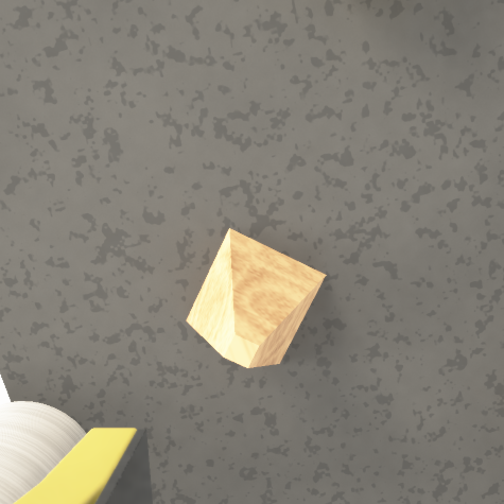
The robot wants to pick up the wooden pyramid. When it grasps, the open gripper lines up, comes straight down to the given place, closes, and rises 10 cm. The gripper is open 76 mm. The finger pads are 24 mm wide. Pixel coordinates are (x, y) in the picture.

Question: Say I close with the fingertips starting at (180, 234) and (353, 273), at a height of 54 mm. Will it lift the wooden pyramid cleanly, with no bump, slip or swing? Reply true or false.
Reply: false
